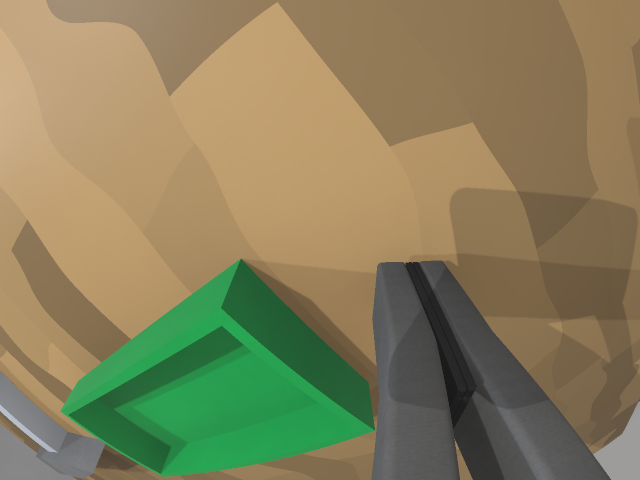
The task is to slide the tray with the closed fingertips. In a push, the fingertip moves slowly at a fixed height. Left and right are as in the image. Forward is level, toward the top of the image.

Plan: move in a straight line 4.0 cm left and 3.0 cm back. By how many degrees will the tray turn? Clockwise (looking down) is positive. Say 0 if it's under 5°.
0
